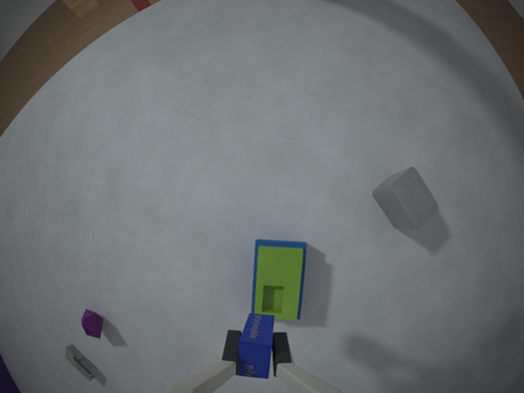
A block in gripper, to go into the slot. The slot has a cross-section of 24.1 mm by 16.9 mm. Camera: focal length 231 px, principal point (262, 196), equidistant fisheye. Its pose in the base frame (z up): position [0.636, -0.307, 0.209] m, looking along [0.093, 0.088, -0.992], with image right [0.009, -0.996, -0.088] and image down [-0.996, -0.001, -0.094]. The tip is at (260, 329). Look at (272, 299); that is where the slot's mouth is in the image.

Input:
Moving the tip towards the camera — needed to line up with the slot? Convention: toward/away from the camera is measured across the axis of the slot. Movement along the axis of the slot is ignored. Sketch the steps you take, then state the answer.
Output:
Tip at (260, 329), slot at (272, 299)
Gap along the axis ≈ 44.7 mm
Pushed straight in, it lands at (265, 305)
Its miss has a component of 6.7 px away from the camera
Scale that way ≈ 1.1 px/mm
Offset = 6.7 / 1.1 = 6.1 mm
=> Yes

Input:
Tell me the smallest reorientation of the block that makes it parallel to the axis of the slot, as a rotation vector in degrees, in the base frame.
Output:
[0, 0, 0]

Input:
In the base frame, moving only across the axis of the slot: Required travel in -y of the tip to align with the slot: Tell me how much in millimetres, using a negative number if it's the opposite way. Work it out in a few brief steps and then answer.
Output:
Move right ≈ 4.8 mm, along [-0.13, -0.99, 0.00]
Move away from the camera ≈ -6.0 mm, along [-0.99, 0.13, 0.00]
y: 4.8 × -0.99 + -6.0 × 0.13 = -5.5 mm
=> 5.5

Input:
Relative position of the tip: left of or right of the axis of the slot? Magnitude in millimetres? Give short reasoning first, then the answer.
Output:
Tip at (260, 329), slot at (272, 299)
Gap along the axis ≈ 44.7 mm
Pushed straight in, it lands at (265, 305)
Its miss has a component of 5.8 px left
Scale that way ≈ 1.22 px/mm
Offset = 5.8 / 1.22 = 4.8 mm
=> Left, 4.8 mm

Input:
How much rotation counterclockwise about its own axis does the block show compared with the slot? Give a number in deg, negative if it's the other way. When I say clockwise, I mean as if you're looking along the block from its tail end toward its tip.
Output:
0

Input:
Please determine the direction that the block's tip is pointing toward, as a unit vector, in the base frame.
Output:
[0.00, 0.00, -1.00]
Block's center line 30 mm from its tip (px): (255, 354)
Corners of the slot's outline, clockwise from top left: (263, 285), (284, 286), (281, 313), (261, 311)
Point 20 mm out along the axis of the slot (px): (271, 308)
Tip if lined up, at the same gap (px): (269, 322)
